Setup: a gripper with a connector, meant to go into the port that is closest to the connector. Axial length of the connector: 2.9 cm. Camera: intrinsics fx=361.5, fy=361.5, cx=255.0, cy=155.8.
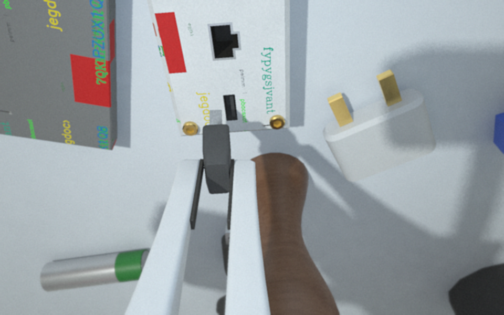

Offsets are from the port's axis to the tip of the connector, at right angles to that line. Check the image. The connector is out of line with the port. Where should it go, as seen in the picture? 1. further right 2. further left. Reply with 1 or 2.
1

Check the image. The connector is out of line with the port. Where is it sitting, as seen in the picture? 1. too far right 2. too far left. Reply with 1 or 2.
2

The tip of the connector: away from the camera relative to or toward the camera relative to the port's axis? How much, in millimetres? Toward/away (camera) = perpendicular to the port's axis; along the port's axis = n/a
0.7 mm away

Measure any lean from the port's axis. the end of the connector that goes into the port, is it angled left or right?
left

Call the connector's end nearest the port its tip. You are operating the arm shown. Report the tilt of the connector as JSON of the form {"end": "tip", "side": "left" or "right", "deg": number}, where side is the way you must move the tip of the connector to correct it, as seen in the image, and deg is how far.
{"end": "tip", "side": "right", "deg": 4}

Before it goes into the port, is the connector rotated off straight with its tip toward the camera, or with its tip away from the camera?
It's rotated with its tip toward the camera.

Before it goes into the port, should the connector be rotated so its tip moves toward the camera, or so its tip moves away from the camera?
It should be rotated so its tip moves away from the camera.
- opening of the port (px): [230, 107]
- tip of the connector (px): [216, 122]
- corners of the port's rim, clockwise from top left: [222, 95], [234, 94], [237, 120], [226, 121]
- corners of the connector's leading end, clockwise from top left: [209, 109], [221, 109], [222, 134], [211, 134]
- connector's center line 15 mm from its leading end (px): [217, 149]
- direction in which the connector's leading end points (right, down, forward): [-0.10, -0.69, 0.71]
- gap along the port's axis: 9.4 mm
